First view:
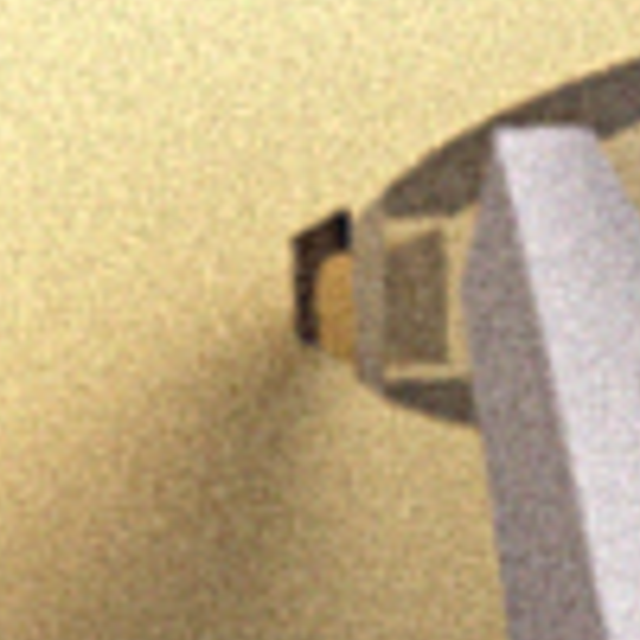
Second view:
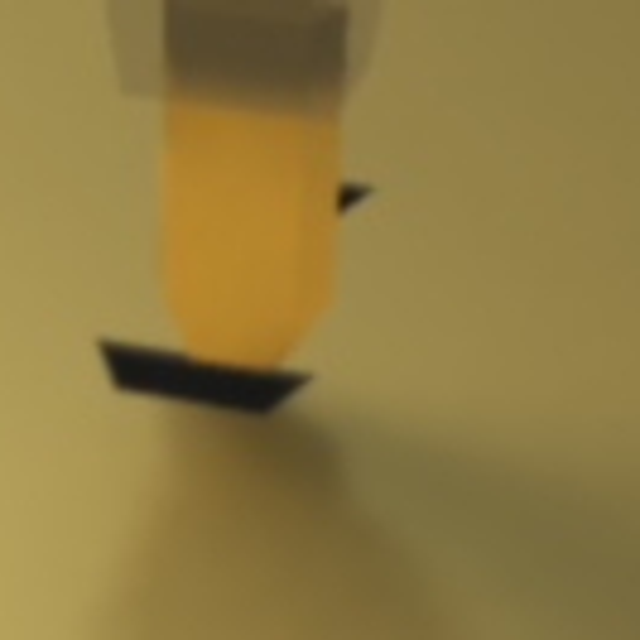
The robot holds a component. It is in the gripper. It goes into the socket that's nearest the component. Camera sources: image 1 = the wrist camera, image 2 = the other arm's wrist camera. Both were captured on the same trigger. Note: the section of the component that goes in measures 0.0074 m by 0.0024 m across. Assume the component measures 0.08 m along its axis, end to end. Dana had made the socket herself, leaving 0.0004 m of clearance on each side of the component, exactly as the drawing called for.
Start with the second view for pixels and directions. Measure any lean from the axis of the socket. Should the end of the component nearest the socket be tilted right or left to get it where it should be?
left

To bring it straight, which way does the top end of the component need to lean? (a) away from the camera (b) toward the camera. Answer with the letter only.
b

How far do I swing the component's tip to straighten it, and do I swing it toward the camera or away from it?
5°, away from the camera

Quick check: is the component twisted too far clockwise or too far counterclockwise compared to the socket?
clockwise

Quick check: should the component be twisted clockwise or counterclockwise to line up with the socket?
counterclockwise

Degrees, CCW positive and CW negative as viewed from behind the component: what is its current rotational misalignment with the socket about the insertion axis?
-4°

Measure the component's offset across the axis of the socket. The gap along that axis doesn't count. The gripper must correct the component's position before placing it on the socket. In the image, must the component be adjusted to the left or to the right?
To the left

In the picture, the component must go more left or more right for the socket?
More left

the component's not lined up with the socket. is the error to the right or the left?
to the right
